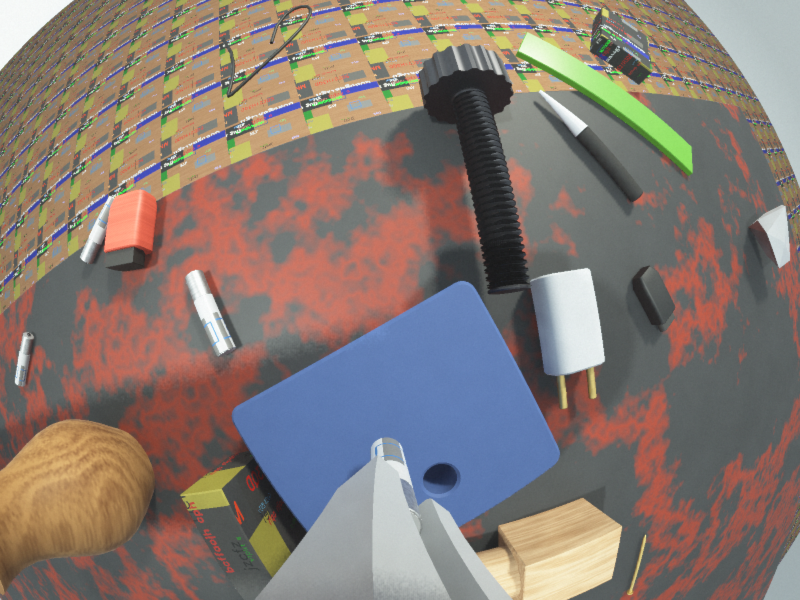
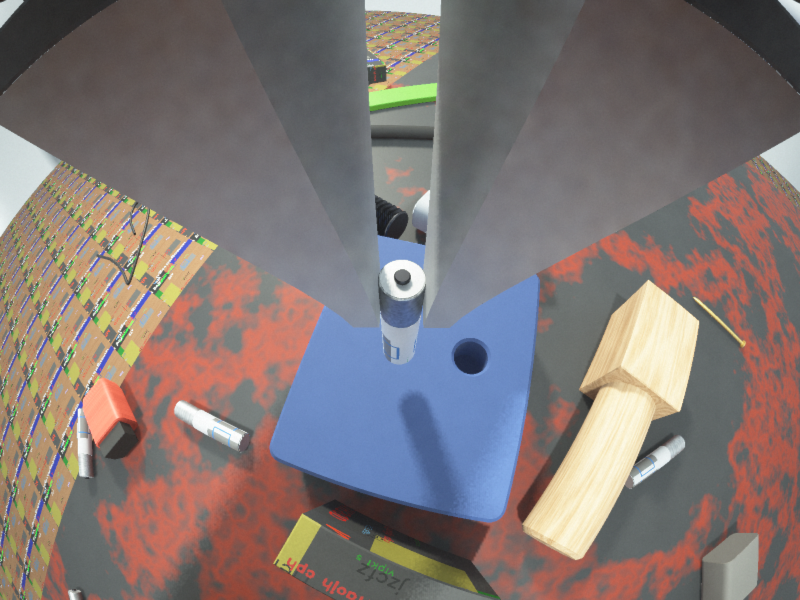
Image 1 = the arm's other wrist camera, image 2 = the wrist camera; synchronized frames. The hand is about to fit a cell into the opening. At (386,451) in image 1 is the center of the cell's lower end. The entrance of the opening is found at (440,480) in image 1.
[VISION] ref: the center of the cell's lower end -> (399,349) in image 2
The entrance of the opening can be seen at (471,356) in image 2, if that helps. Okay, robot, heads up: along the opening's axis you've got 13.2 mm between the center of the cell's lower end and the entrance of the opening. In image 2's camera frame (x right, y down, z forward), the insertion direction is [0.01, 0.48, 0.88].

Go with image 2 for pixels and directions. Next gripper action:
Move the cell 25 mm to the right and 10 mm away from the viewer. Then guide it straight in.
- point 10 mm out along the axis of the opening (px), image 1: (445,491)
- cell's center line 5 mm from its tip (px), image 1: (387,457)
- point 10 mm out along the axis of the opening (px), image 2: (476,347)
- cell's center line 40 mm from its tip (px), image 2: (401,288)
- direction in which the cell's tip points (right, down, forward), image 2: [-0.02, 0.48, 0.88]
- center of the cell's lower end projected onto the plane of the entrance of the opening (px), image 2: (399,362)
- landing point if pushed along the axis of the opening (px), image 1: (385,439)

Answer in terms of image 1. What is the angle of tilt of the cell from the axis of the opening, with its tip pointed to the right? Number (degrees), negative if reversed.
-1

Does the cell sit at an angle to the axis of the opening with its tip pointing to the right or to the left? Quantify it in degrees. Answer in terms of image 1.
left, 1°
